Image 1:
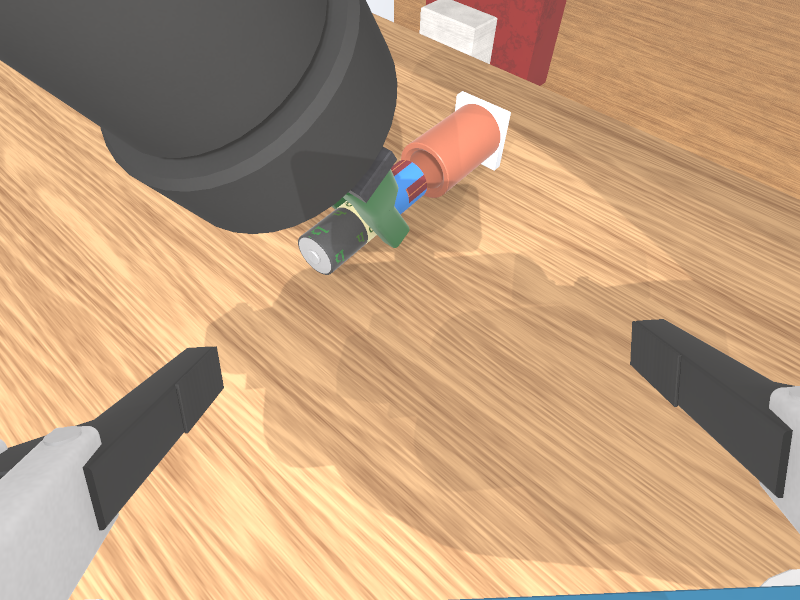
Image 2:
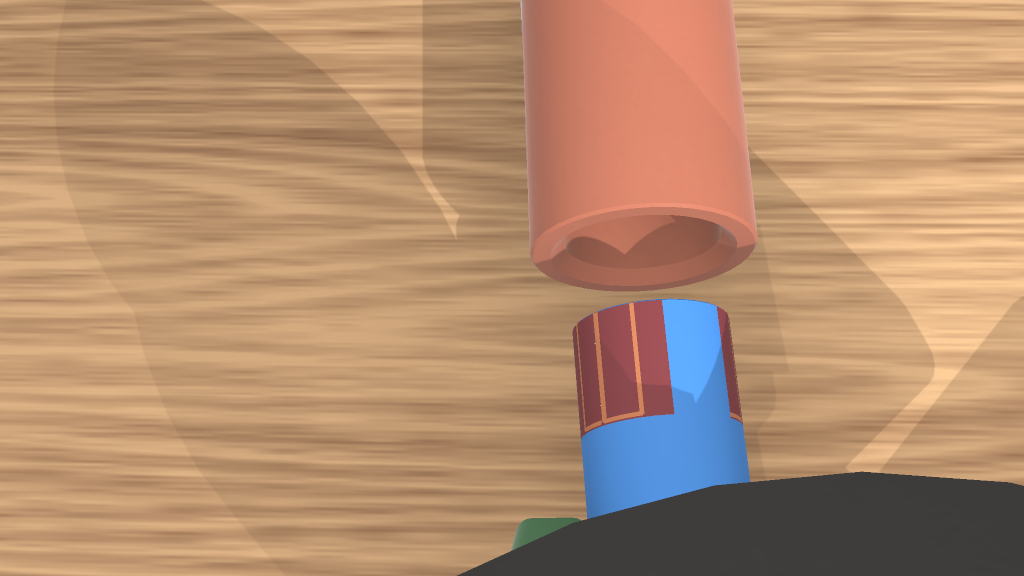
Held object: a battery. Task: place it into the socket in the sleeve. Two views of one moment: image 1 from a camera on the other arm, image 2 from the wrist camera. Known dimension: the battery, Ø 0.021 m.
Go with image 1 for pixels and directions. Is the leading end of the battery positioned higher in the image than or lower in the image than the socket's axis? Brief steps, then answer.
Tip at [410, 178], socket at [423, 171]
Gap along the axis ≈ 11.2 mm
Pushed straight in, it lands at [424, 168]
Its miss has a component of 2.3 px toward the top of the picture
Scale that way ≈ 1.95 px/mm
Offset = 2.3 / 1.95 = 1.2 mm
=> Higher
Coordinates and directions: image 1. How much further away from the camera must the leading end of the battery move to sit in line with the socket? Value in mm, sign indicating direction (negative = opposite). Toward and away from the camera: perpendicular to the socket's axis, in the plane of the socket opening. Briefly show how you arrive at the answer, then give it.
Image 1: tip at [410, 178], socket at [423, 171]
Image 2: tip at [650, 324], socket at [643, 252]
Let g be the gap along the axis, d the offset away from image 1's camera, and s the offset downward in image 1
s ≈ -1.2 mm
In image 1 it looks 7.4 mm out along the axis: 0.76 g + 0.65 d = 7.4
In image 2 it looks 0.2 mm across the axis (right is positive): -0.68 d + 0.73 s = 0.2
Solving: g = 11.1 mm, d = -1.6 mm
=> 1.6
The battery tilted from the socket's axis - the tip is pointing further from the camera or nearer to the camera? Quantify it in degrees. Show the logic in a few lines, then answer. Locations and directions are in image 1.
If it were straight, the battery would be seen about 51° from end-on
It's seen about 50° from end-on
Its rear end leans 51 - 50 = 1° nearer to the camera, so its tip points further from the camera
=> Further, 1 degree
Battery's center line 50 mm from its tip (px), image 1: [345, 231]
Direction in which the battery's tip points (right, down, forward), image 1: [0.61, -0.60, 0.51]
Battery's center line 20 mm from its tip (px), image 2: [665, 470]
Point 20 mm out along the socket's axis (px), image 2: [653, 391]
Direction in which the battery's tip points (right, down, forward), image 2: [-0.06, -0.93, 0.35]
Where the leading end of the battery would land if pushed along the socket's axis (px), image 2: [644, 247]
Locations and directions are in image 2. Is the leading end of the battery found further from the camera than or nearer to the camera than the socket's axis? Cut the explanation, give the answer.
Nearer
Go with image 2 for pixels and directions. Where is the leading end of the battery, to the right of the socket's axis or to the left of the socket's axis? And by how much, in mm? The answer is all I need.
Right, 0.2 mm
